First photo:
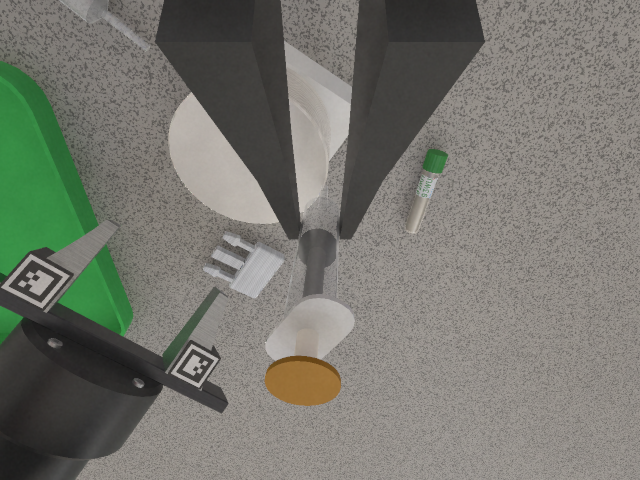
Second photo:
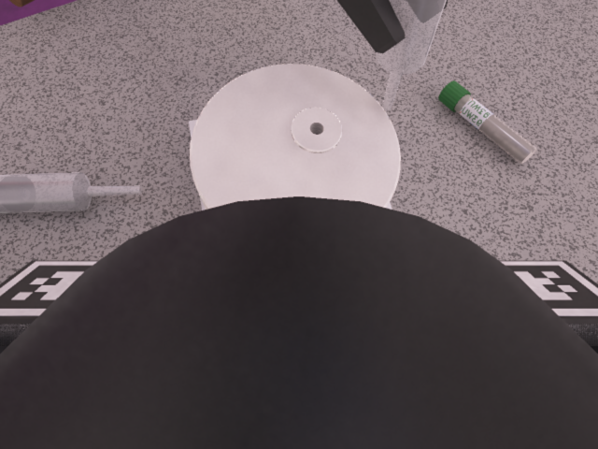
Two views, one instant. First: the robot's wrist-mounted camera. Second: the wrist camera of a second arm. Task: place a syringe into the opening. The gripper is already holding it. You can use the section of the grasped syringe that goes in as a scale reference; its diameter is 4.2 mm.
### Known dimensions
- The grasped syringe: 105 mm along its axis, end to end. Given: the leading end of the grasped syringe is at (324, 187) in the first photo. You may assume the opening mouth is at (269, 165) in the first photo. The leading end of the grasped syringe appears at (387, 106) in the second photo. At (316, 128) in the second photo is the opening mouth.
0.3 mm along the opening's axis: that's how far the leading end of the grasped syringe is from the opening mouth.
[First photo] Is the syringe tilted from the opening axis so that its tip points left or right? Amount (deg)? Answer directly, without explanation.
Right, 1°
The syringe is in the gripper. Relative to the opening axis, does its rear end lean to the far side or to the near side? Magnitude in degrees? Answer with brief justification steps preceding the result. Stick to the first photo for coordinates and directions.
If it were straight, the syringe would be seen about 34° from end-on
It's seen about 27° from end-on
Its rear end leans 34 - 27 = 7° to the near side, so its tip points to the far side
So: Near side, 7°
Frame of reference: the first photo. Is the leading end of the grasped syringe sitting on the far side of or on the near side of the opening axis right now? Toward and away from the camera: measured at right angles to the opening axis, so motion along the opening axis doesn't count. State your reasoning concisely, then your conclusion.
The first photo: tip at (324, 187), opening at (269, 165)
The second photo: tip at (387, 106), opening at (316, 128)
Let g be the gap along the axis, d the offset away from the first photo's camera, and s the offset to the right in the first photo
s ≈ 27.5 mm
In the first photo it looks 1.1 mm out along the axis: 0.54 g + 0.83 d - 0.12 s = 1.1
In the second photo it looks 12.2 mm out along the axis: 0.55 g - 0.62 d + 0.56 s = 12.2
Solving: g = 0.1 mm, d = 5.2 mm
So: Far side
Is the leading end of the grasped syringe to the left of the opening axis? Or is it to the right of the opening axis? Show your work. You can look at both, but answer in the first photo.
Tip at (324, 187), opening at (269, 165)
Gap along the axis ≈ 0.3 mm
Pushed straight in, it lands at (324, 187)
Its miss has a component of 58.3 px right
Scale that way ≈ 2.12 px/mm
Offset = 58.3 / 2.12 = 27.5 mm
So: Right
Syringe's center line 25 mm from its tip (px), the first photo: (321, 214)
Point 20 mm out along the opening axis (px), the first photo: (261, 189)
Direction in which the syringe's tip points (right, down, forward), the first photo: [0.06, -0.58, 0.81]
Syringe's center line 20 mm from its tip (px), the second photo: (398, 64)
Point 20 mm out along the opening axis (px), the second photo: (323, 92)
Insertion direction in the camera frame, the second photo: [-0.06, 0.33, 0.94]
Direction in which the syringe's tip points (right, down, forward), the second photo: [0.02, 0.41, 0.91]
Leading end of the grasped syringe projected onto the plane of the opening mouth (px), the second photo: (386, 107)
